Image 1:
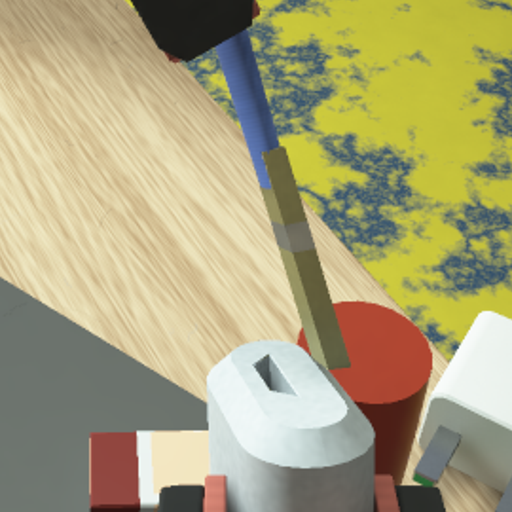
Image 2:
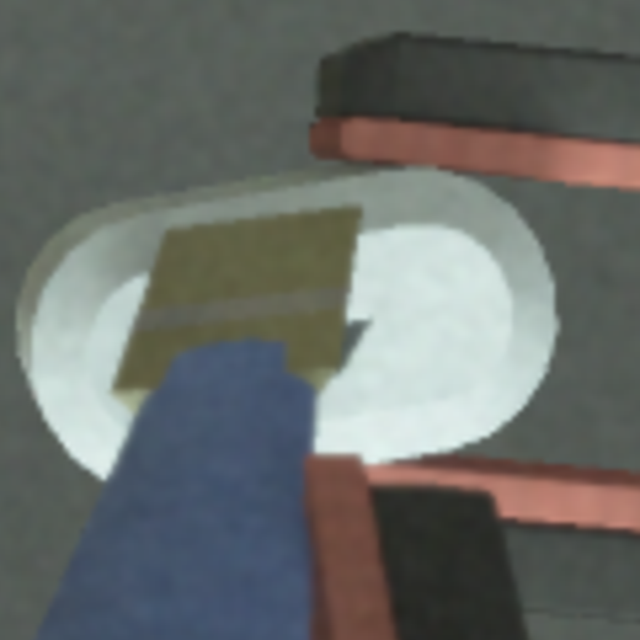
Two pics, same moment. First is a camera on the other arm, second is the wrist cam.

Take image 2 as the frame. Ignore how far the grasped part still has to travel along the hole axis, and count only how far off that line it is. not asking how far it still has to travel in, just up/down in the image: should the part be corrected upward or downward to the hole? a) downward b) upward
a

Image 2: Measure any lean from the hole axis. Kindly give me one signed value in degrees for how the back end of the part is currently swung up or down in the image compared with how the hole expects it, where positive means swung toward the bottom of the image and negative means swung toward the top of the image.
+15°

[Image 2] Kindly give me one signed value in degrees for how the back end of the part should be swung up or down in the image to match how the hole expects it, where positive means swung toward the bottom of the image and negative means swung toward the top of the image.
-15°

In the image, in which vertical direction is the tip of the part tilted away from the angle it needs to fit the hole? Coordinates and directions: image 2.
Up

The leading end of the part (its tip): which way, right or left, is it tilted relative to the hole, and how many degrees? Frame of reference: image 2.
Right, 11°

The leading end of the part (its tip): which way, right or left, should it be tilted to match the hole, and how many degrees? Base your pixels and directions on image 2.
Left, 11°

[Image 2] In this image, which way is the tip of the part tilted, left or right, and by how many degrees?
Right, 11 degrees
